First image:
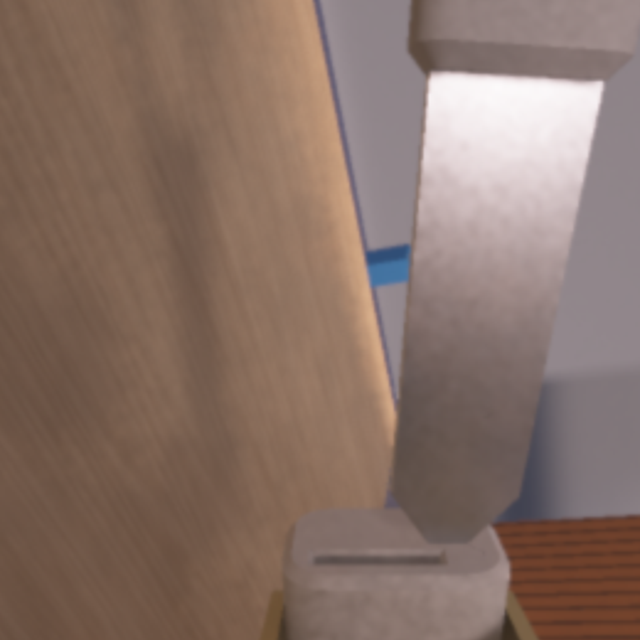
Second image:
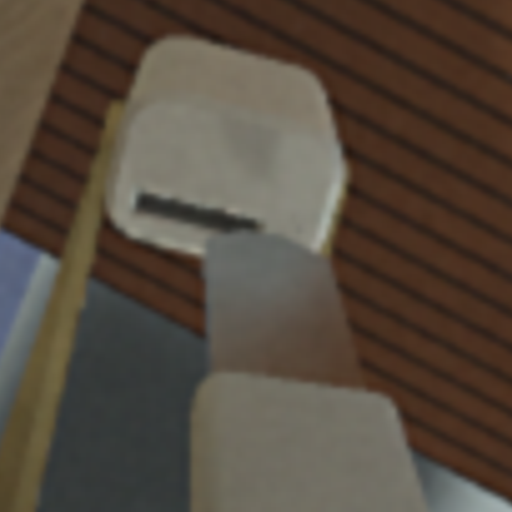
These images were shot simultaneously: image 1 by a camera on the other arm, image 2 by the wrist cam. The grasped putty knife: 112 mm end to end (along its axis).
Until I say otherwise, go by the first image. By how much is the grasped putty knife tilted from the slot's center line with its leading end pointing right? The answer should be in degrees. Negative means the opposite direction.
-3

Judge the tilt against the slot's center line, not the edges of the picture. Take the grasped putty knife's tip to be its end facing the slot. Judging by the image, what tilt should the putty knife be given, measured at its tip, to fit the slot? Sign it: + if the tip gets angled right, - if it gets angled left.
3°

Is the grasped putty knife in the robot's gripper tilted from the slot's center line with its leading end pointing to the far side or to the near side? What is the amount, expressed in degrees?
far side, 1 degree

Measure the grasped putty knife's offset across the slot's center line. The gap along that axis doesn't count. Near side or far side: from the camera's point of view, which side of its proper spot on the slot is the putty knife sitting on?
Far side

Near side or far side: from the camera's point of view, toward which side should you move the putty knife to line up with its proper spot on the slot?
Near side

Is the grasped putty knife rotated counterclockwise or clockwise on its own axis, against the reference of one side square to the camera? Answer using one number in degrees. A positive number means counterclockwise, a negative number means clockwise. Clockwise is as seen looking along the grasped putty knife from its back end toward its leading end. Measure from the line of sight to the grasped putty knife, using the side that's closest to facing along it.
17

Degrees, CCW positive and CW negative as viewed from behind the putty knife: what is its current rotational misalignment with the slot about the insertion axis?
4°

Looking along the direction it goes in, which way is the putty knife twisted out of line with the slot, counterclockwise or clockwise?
It's twisted 4° counterclockwise out of line.
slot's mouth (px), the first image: (377, 556)
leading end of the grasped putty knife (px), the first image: (446, 541)
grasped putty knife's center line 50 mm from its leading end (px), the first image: (505, 140)
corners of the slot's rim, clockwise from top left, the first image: (313, 551), (439, 551), (442, 562), (312, 562)
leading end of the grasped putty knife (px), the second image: (263, 236)
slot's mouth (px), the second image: (197, 217)
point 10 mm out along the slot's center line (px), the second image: (194, 238)
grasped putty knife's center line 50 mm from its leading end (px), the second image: (288, 389)
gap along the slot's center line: 2.3 mm
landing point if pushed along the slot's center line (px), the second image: (263, 231)
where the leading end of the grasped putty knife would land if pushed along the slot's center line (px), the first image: (445, 555)
